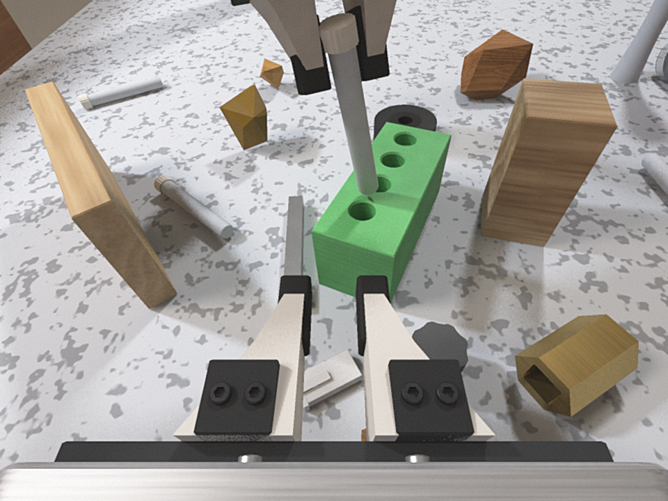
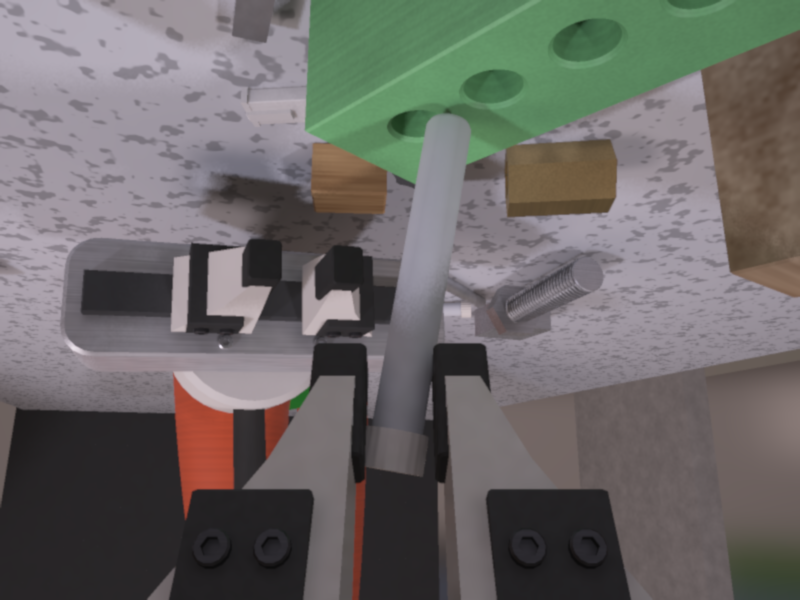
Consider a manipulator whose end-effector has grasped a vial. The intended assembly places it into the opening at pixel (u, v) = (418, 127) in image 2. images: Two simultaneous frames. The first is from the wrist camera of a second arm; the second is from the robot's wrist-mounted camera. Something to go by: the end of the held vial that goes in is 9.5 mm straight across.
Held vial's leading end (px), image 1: (368, 188)
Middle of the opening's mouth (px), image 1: (362, 210)
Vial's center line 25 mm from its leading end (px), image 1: (359, 144)
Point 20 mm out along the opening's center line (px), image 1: (363, 174)
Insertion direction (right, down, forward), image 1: [0.05, 0.64, 0.76]
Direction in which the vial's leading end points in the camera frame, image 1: [0.22, 0.59, 0.78]
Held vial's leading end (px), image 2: (449, 125)
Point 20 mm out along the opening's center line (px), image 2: (418, 209)
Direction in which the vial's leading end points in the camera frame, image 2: [0.17, -0.95, 0.27]
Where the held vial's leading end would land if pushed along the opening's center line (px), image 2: (448, 107)
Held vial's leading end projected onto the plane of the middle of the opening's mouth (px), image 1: (368, 195)

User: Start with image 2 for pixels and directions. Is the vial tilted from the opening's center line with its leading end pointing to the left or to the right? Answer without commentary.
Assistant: Right

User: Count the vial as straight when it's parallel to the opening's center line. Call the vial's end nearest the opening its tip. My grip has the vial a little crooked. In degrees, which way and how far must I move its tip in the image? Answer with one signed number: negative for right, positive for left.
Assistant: 9.8°

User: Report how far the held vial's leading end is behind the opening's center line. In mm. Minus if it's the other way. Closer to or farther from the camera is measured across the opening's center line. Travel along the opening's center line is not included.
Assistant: -7.6

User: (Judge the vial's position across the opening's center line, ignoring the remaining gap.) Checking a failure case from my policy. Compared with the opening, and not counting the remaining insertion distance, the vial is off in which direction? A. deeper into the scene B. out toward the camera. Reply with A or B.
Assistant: B

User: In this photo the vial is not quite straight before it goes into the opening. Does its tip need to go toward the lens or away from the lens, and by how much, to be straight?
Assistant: Toward the lens, 1.5°
